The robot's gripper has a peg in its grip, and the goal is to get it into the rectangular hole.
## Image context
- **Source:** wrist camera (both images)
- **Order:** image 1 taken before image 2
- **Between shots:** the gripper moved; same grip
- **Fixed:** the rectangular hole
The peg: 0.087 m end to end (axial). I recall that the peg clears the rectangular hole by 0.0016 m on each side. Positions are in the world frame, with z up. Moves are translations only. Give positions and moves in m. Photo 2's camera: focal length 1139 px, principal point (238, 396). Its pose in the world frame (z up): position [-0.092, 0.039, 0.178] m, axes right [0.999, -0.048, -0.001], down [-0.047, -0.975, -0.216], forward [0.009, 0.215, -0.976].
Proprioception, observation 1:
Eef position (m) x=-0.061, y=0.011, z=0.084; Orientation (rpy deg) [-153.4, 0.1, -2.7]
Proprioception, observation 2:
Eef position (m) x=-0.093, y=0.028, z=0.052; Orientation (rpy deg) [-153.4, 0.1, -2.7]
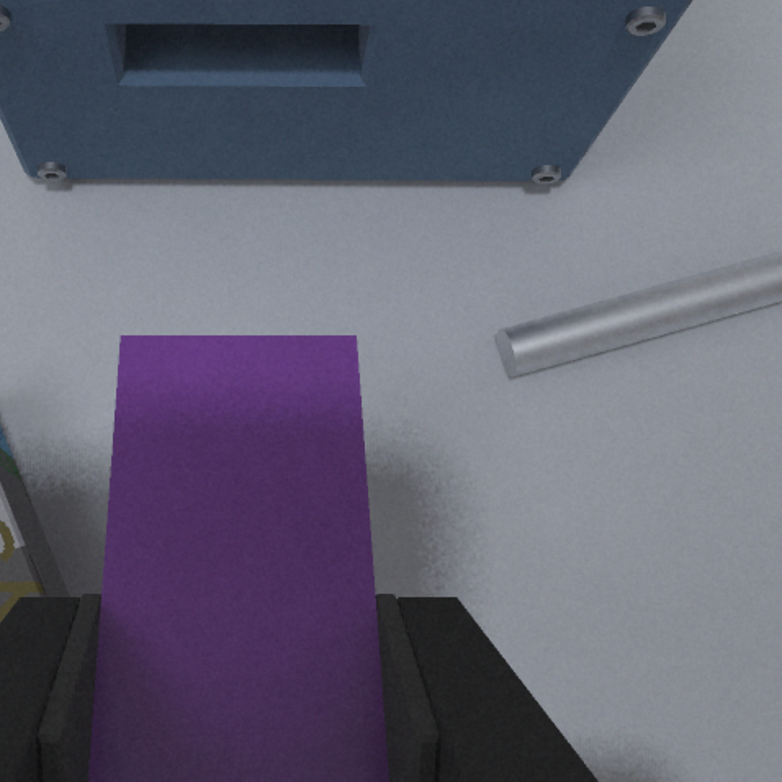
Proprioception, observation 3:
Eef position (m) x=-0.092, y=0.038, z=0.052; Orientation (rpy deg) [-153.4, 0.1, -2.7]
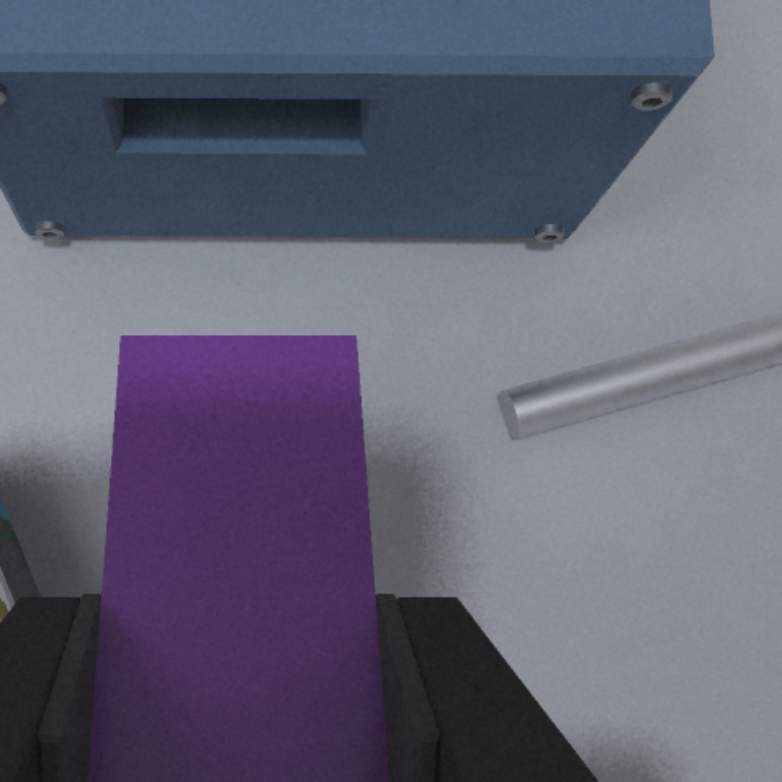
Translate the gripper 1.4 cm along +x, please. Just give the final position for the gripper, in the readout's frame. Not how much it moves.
x=-0.078, y=0.038, z=0.052
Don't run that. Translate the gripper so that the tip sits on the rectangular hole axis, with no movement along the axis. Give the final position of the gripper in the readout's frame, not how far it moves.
x=-0.092, y=0.038, z=0.056
